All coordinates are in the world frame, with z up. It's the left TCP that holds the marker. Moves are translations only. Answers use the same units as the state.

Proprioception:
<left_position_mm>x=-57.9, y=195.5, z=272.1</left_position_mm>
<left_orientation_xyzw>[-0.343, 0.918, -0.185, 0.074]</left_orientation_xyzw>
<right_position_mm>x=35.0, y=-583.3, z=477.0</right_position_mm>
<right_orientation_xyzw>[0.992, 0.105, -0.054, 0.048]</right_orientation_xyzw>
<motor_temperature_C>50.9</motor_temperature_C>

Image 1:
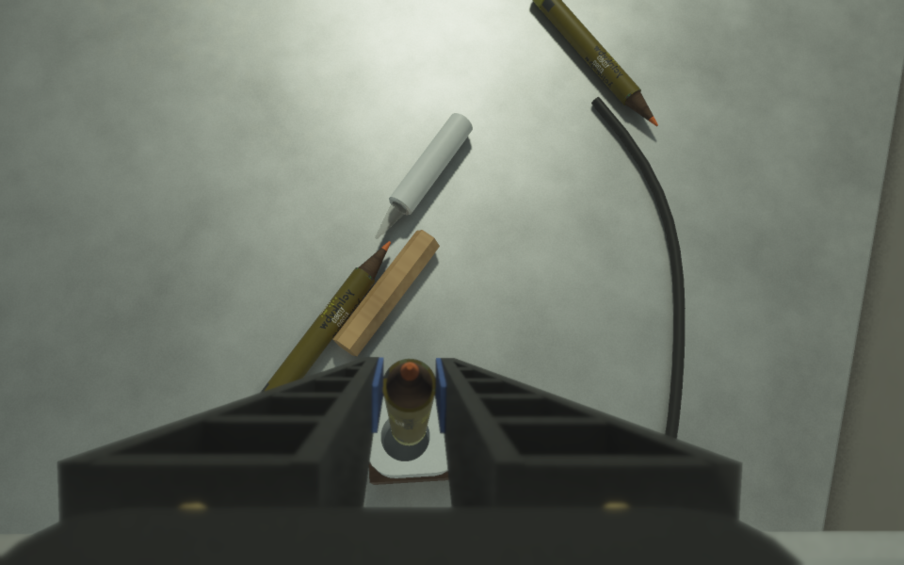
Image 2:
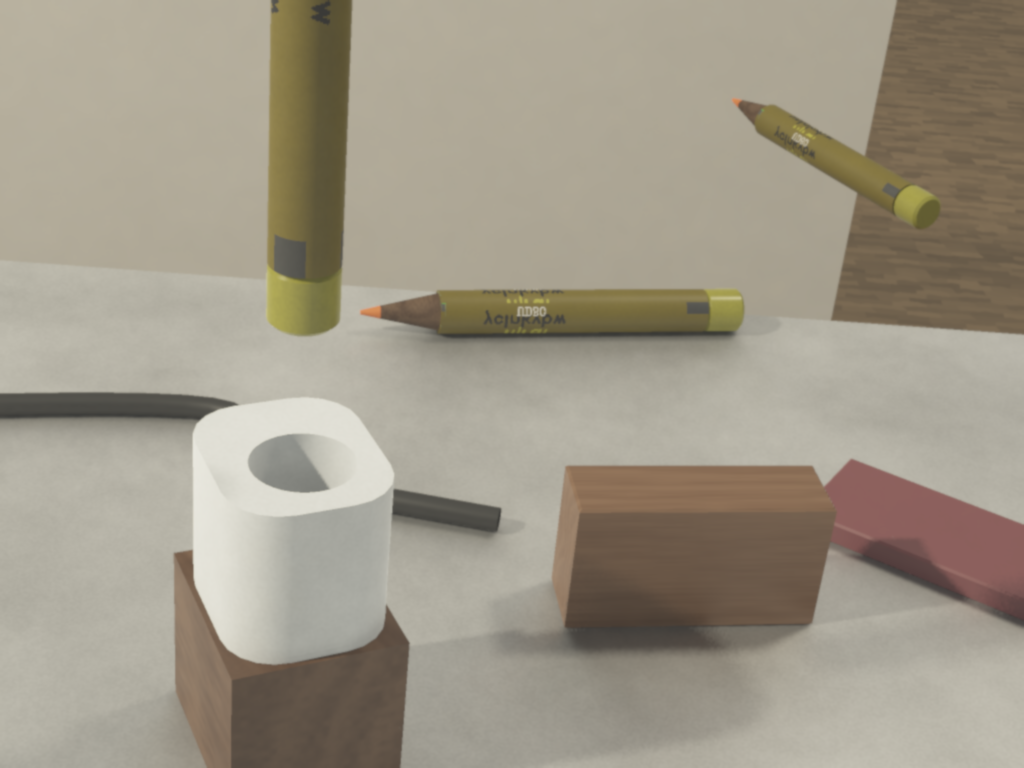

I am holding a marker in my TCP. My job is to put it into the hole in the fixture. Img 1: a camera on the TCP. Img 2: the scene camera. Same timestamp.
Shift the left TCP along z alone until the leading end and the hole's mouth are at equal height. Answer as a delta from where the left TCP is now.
x=0.0, y=0.0, z=-29.2
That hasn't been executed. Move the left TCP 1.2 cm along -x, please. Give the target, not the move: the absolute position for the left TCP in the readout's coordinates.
x=-69.9, y=195.5, z=272.1
